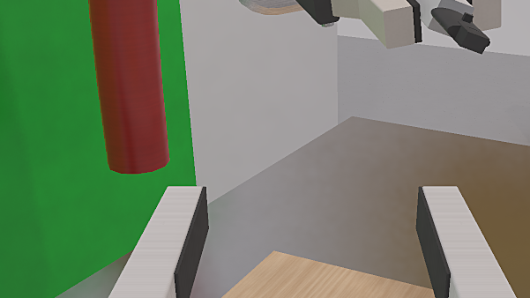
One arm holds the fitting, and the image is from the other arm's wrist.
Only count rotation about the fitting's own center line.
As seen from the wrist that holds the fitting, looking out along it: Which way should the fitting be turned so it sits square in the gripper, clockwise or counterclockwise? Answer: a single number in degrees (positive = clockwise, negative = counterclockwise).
30
